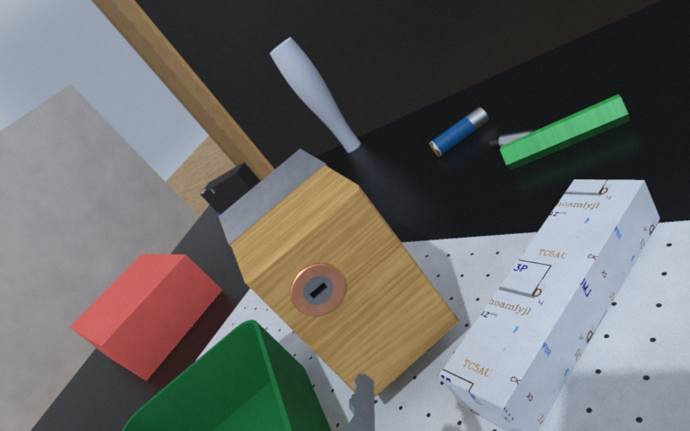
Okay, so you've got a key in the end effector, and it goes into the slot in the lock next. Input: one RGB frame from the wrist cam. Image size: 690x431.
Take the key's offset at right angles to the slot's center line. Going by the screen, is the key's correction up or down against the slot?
The correction is up on the screen.
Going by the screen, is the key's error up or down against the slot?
The error is down on the screen.
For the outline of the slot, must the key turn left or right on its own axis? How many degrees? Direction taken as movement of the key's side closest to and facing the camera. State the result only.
37° left
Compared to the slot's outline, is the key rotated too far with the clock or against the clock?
with
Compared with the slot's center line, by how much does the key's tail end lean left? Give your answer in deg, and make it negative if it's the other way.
22
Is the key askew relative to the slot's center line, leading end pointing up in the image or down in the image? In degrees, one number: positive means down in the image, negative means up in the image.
-1
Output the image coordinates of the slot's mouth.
(318, 290)
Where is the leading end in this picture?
(361, 377)
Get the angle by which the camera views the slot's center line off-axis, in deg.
30
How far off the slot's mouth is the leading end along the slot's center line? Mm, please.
58.8 mm
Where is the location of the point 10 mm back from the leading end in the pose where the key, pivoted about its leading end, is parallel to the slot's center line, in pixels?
(375, 397)
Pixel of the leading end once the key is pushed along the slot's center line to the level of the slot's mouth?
(308, 294)
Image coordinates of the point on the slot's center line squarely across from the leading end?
(374, 371)
